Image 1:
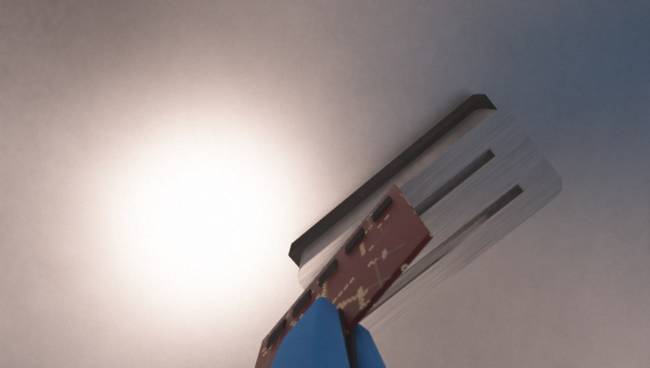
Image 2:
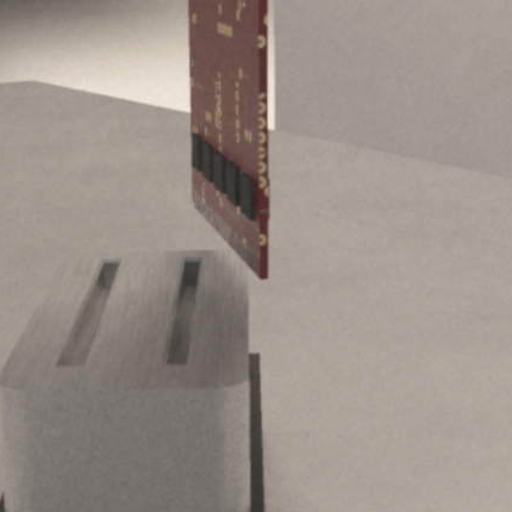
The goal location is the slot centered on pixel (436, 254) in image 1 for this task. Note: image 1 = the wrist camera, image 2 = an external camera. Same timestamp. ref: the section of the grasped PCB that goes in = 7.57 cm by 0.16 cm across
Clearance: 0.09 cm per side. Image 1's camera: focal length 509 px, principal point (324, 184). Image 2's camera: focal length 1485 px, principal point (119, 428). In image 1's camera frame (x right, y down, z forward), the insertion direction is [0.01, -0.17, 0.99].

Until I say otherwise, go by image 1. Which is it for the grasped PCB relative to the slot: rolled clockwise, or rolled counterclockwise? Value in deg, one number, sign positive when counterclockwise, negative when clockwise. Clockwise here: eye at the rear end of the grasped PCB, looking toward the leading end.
11

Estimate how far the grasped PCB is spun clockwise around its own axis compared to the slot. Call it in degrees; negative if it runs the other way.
-11

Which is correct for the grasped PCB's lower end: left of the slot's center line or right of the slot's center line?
left

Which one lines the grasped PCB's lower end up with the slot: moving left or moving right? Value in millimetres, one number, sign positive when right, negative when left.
38.9
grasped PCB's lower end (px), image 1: (328, 265)
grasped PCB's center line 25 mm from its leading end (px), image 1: (327, 292)
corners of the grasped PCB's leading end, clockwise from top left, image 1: (391, 187), (394, 190), (268, 339), (265, 337)
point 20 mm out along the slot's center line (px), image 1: (448, 273)
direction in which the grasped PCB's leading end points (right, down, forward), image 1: [0.01, -0.17, 0.99]
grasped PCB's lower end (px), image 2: (225, 238)
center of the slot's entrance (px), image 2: (93, 305)
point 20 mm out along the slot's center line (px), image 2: (89, 196)
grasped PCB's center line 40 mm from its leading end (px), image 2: (223, 33)
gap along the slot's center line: 5.4 mm
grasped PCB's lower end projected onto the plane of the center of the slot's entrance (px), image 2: (226, 264)
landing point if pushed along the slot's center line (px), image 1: (328, 260)

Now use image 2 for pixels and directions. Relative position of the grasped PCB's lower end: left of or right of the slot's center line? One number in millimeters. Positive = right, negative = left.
25.7

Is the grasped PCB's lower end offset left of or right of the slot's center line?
right
